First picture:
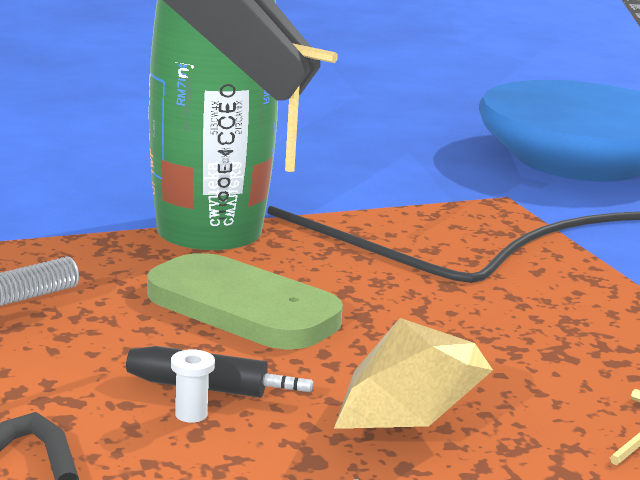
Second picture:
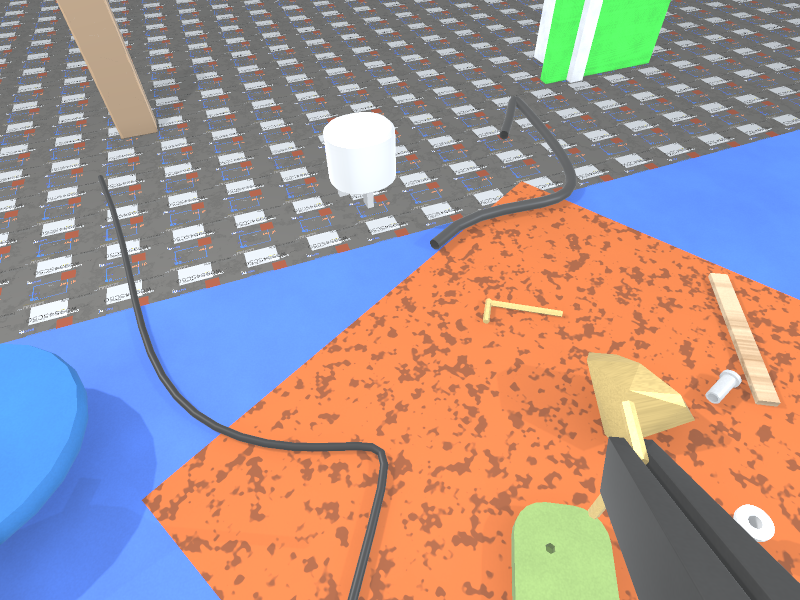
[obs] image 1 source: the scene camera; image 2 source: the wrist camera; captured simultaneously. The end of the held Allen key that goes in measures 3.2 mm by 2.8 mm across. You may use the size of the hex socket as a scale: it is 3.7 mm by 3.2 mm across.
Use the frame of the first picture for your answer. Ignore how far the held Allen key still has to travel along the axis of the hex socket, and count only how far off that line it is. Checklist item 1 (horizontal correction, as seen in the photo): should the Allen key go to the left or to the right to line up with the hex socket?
Right
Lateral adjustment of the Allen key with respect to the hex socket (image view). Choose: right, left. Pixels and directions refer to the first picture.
Right
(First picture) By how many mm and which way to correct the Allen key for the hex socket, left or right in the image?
3.6 mm right
